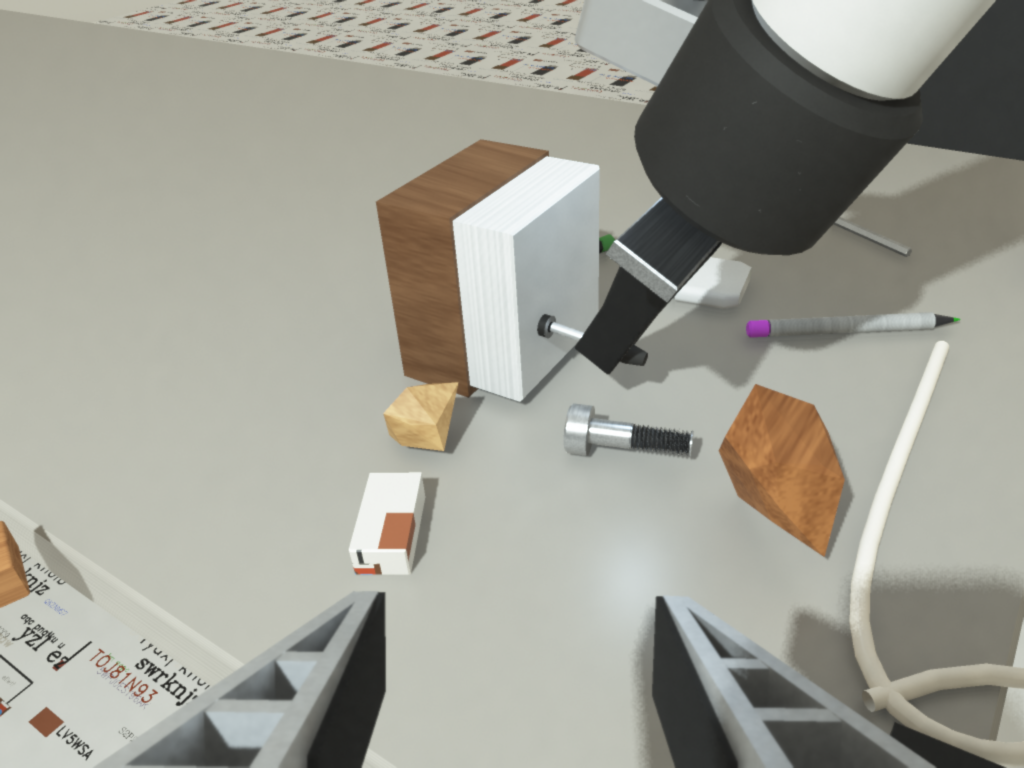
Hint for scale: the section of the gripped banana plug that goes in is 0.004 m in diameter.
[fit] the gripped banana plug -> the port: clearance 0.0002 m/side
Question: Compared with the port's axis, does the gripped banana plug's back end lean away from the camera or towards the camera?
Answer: away
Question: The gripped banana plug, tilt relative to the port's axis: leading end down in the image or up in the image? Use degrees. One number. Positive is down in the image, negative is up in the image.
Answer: -3.6
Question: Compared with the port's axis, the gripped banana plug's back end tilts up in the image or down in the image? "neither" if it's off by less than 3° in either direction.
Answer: down
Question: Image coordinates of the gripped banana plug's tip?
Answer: [551, 326]
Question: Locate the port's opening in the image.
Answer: [550, 327]
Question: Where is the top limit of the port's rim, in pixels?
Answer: [551, 321]
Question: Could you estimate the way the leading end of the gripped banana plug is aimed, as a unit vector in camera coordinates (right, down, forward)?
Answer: [-0.87, -0.34, 0.36]
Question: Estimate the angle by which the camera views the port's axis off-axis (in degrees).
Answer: 64.4°
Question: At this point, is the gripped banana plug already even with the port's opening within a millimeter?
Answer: yes
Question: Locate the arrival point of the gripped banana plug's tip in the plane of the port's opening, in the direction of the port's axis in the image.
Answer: [550, 326]
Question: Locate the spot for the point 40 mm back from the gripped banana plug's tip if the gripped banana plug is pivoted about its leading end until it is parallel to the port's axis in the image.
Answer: [644, 352]
